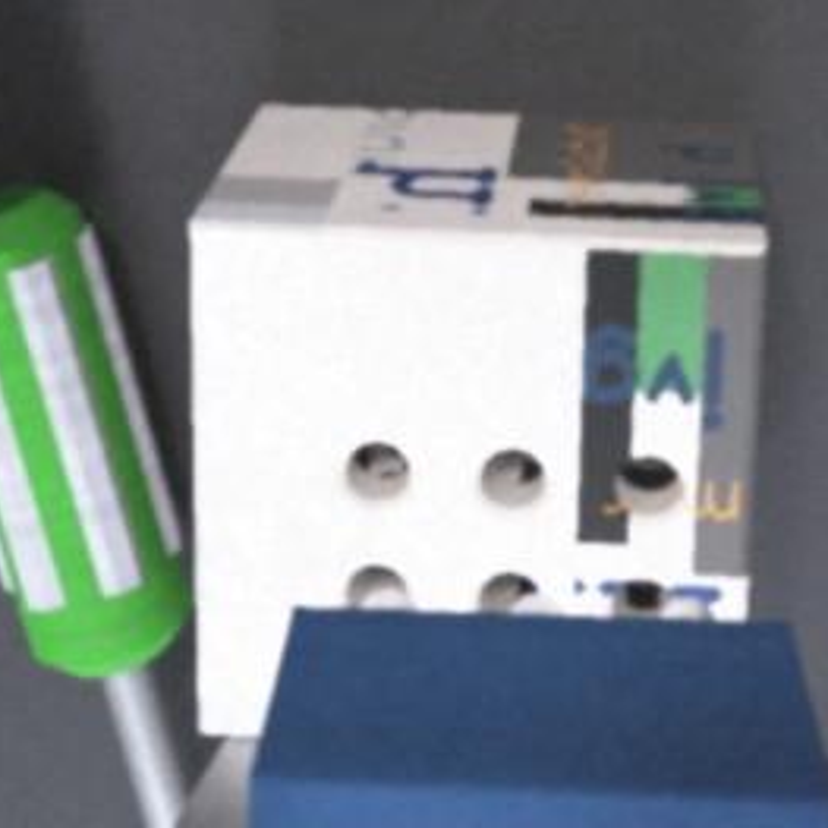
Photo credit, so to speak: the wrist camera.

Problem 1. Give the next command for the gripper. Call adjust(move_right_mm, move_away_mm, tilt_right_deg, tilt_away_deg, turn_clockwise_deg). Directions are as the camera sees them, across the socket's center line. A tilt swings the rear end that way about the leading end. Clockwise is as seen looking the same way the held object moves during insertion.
adjust(-3.6, -3.1, -3, 5, 0)
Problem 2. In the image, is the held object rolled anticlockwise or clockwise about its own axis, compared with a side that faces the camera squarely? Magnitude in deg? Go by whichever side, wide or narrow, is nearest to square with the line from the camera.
Clockwise, 2°
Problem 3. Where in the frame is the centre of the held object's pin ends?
(536, 690)
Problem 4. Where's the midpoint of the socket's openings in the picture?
(510, 543)
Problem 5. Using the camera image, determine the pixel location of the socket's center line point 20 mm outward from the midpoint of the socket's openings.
(495, 660)
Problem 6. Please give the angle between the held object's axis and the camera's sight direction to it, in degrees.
27°
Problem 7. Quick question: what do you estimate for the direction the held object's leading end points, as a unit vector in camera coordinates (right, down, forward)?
[0.02, -0.20, 0.98]
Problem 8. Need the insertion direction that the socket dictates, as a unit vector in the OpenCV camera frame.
[0.08, -0.27, 0.96]
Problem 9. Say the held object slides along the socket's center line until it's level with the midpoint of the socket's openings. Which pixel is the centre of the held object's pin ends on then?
(547, 580)
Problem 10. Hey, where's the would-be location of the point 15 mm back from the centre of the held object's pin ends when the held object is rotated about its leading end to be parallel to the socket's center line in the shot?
(525, 797)
